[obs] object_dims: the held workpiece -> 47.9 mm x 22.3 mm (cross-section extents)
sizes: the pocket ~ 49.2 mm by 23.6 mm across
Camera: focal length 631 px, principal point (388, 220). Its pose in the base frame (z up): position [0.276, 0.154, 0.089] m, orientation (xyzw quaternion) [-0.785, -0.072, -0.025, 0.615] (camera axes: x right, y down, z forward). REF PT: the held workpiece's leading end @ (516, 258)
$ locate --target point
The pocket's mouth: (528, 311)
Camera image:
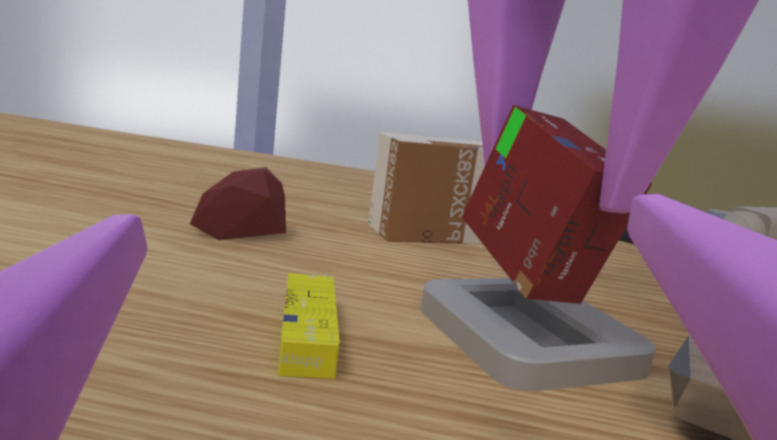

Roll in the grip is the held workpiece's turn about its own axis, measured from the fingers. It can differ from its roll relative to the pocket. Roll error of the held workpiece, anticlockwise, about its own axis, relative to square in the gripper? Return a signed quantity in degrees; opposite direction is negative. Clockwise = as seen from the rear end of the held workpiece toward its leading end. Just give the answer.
1

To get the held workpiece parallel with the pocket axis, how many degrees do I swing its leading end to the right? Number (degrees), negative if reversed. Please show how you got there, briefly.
Leading end at (516, 258)
30 mm back along its center line: (556, 182)
If it were straight, that would be at (532, 172)
The difference has a component of 25.0 px to the right
At about 3.14 px/mm, that's 25.0 / 3.14 = 8.0 mm
Its rear end leans asin(8.0 / 30) = 15° that way, so its leading end points to the left
Answer: 15

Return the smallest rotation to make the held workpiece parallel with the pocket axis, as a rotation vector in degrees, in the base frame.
[-11, -14, 0]

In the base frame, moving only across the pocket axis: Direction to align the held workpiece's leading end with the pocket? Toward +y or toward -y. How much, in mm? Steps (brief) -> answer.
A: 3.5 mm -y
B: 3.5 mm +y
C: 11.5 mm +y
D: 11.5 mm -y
Move to the right ≈ 7.3 mm, along [0.98, -0.18, 0.00]
Move away from the viewer ≈ 4.9 mm, along [0.18, 0.98, 0.00]
y: 7.3 × -0.18 + 4.9 × 0.98 = 3.5 mm
Answer: B

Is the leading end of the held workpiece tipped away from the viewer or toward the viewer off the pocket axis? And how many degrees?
Away, 8°

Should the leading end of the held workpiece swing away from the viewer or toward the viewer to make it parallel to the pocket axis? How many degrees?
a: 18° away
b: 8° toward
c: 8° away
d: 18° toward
b

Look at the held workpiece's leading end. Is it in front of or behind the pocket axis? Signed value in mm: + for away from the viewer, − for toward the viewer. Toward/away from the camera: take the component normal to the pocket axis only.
-4.9

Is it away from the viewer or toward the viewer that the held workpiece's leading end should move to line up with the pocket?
Away

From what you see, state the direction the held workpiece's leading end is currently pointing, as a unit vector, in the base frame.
[-0.24, 0.18, -0.95]

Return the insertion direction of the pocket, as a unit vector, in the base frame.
[0.00, 0.00, -1.00]
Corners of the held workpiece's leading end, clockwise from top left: (461, 217), (509, 225), (580, 304), (525, 299)
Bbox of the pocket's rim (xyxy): [465, 285, 601, 344]
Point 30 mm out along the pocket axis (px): (544, 230)
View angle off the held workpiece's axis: 67°
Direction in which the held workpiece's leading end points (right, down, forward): [-0.34, 0.84, 0.42]
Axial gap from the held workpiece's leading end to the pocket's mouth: 19.8 mm
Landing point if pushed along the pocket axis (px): (506, 311)
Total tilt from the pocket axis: 17°
